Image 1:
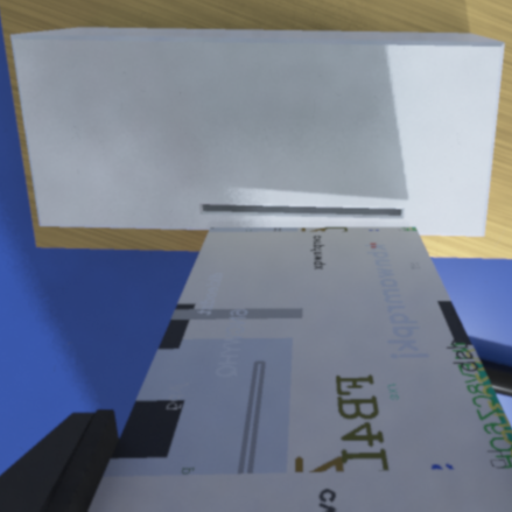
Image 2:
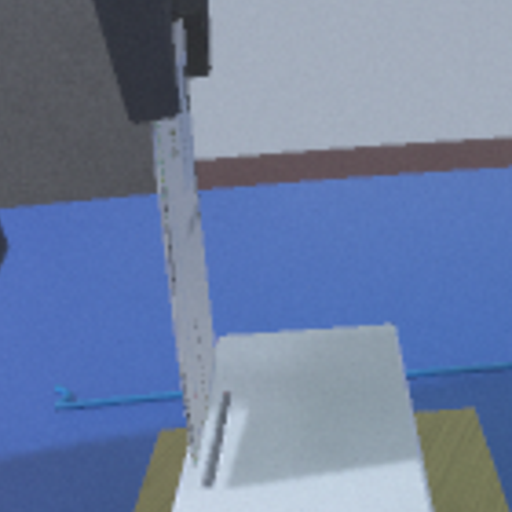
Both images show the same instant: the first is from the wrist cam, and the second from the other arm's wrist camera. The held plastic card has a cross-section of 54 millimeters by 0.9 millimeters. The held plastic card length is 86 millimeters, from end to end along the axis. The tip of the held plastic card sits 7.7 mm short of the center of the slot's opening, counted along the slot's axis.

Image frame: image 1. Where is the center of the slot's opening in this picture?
(301, 210)

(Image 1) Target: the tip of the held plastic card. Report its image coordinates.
(313, 228)

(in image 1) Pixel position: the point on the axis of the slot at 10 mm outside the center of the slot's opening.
(298, 225)

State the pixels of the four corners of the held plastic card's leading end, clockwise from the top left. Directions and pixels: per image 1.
(215, 227), (410, 226), (410, 229), (215, 230)

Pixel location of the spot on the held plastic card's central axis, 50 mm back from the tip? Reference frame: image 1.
(316, 341)

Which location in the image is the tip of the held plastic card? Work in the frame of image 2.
(205, 411)

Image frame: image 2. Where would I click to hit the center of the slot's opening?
(218, 434)

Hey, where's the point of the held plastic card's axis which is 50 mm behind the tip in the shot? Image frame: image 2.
(181, 199)

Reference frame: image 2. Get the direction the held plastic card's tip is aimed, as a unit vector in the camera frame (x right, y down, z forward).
[0.04, 0.93, 0.37]

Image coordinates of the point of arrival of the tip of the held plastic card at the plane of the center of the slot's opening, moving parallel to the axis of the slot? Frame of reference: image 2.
(209, 441)

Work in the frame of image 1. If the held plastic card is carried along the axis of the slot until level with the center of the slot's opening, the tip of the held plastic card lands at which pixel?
(315, 217)

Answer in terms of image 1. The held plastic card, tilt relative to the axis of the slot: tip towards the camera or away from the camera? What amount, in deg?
Away, 1 degree

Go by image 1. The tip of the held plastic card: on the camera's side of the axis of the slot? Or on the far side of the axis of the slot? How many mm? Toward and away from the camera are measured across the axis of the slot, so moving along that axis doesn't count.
Far side, 1.3 mm

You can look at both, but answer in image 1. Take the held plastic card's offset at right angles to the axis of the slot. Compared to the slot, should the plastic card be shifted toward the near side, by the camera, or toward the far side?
Toward the near side, 1.3 mm.

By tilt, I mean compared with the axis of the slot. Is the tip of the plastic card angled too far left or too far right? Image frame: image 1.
Too far left

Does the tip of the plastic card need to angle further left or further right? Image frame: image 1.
Further right
